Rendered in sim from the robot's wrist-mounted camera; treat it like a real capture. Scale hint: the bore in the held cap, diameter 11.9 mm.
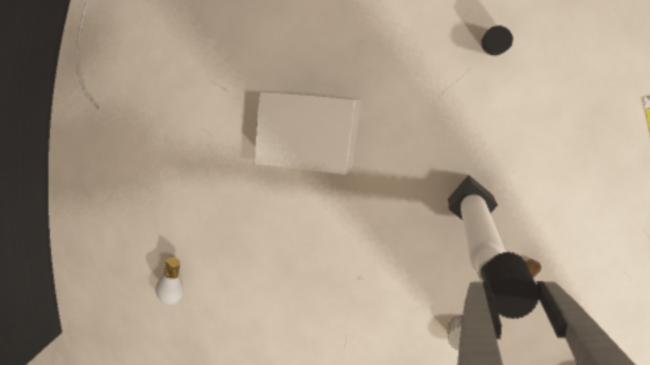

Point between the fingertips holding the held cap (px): [512, 286]
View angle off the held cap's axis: 26°
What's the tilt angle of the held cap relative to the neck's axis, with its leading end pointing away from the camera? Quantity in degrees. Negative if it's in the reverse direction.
0
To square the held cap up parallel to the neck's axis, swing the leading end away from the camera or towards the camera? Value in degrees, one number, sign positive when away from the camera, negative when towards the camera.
0
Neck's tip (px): [492, 272]
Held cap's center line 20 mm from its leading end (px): [515, 296]
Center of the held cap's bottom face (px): [506, 271]
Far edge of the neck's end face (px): [496, 285]
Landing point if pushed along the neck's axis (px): [506, 271]
